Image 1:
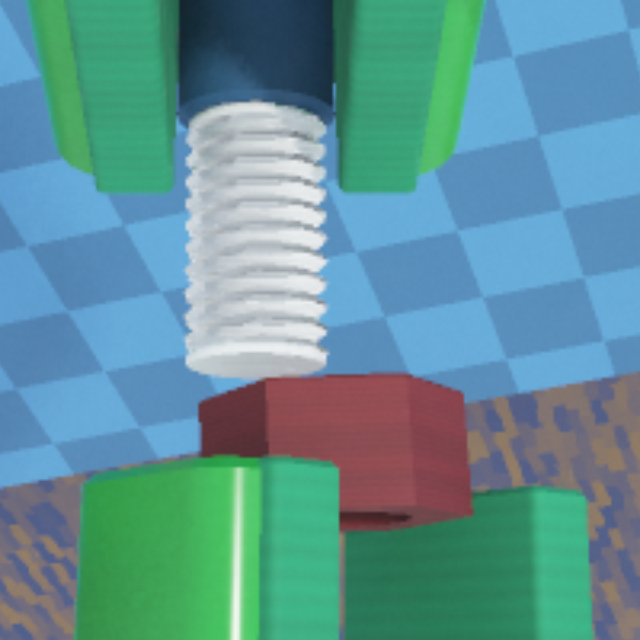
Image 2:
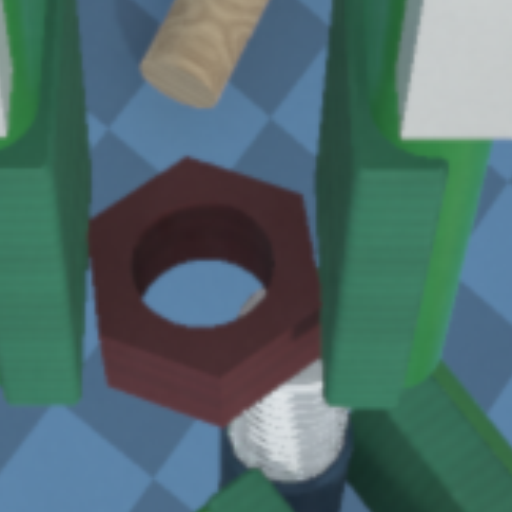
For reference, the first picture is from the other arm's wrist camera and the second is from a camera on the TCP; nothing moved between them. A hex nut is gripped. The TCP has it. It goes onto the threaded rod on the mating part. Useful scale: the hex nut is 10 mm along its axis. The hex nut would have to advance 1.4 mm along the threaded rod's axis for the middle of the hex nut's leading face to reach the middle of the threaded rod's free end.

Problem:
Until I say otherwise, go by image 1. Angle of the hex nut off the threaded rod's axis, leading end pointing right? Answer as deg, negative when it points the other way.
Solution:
-2

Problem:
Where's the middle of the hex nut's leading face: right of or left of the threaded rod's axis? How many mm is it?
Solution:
right, 6.2 mm

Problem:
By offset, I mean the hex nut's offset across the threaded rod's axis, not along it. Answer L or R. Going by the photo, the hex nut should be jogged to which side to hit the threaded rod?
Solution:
L

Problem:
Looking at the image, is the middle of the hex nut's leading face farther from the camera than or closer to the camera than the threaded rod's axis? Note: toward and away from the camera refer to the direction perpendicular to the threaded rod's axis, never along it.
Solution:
farther

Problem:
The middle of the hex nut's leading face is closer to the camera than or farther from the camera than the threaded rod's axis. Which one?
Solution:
farther
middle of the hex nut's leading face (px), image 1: [331, 395]
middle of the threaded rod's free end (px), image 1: [255, 366]
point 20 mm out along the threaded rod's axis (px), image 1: [255, 626]
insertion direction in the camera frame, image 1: [0.00, -0.93, 0.38]
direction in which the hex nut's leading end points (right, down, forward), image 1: [-0.04, -0.93, 0.37]
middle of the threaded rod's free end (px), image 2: [297, 331]
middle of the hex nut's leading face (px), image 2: [206, 319]
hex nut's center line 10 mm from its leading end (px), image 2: [202, 263]
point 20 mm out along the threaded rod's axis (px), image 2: [309, 213]
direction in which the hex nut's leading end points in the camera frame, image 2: [0.03, 0.50, 0.86]
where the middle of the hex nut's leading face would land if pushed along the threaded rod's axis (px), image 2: [206, 326]
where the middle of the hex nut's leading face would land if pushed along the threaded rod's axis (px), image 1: [330, 378]

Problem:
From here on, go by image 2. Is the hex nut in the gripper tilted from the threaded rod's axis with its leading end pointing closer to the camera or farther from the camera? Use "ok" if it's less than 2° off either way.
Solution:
ok

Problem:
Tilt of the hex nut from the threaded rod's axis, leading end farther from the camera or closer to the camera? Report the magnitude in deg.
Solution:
farther, 1°
